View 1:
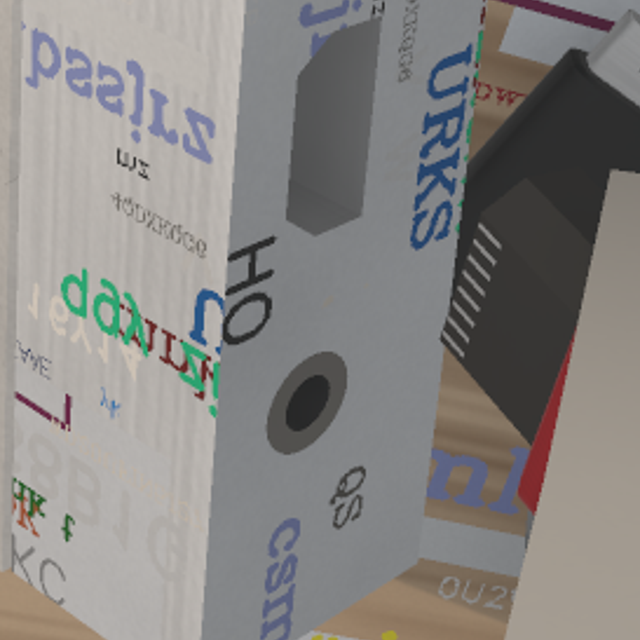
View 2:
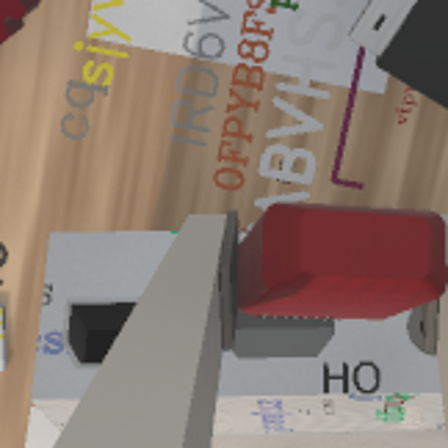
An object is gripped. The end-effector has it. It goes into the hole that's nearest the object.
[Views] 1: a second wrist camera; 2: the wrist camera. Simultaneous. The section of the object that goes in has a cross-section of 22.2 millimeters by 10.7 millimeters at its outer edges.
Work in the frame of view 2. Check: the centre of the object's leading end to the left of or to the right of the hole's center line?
Right
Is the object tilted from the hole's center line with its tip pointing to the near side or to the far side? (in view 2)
Far side
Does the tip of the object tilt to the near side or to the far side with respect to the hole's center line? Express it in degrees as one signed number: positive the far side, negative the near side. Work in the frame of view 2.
14.1
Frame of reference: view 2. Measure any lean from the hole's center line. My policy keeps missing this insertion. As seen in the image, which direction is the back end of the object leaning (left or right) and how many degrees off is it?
Right, 9.9 degrees
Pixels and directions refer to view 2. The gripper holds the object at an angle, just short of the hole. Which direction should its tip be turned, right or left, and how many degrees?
Right, 9.9 degrees
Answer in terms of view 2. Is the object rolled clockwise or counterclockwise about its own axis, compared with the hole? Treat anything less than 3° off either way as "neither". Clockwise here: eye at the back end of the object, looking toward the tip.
neither
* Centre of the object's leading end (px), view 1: [502, 265]
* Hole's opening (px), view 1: [332, 133]
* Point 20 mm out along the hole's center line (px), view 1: [483, 209]
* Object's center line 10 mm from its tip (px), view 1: [563, 331]
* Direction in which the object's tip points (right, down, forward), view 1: [-0.60, -0.58, 0.55]
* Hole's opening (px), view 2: [277, 330]
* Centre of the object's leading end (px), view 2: [299, 289]
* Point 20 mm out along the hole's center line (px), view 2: [273, 297]
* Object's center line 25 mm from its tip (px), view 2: [325, 271]
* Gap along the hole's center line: 23 mm
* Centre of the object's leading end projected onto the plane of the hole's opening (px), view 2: [302, 328]
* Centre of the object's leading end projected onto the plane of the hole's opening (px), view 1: [330, 176]
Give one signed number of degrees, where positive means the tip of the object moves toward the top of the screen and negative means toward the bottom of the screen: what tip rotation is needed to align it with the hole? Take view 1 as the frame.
-16.6
